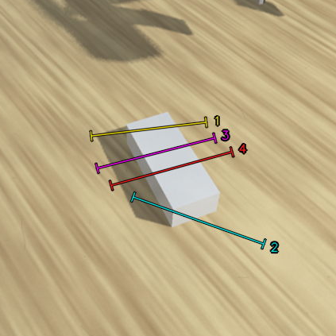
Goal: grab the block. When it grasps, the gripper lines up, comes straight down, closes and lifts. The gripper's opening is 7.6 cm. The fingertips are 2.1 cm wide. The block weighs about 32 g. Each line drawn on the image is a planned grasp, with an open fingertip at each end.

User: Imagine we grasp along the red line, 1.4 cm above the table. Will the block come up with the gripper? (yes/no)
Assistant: yes
